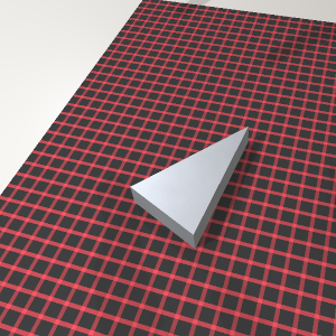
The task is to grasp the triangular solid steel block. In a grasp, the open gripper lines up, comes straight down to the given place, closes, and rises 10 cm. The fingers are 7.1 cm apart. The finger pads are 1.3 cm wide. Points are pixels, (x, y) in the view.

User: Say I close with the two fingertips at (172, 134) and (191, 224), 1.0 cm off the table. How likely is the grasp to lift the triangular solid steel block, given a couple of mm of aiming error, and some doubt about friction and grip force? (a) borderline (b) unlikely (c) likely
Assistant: b
